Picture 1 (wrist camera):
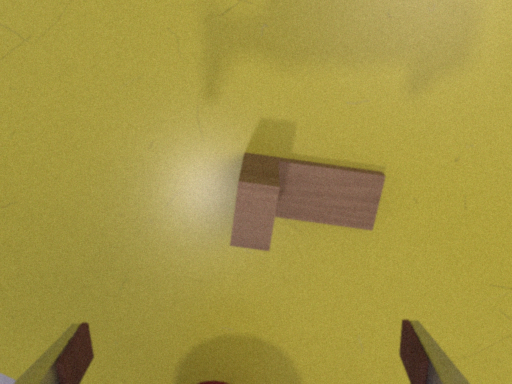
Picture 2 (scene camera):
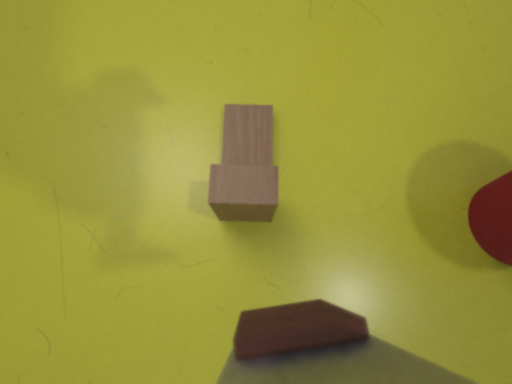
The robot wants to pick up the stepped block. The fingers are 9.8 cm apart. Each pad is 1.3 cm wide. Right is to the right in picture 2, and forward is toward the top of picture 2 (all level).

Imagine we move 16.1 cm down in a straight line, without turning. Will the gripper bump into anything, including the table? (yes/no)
yes
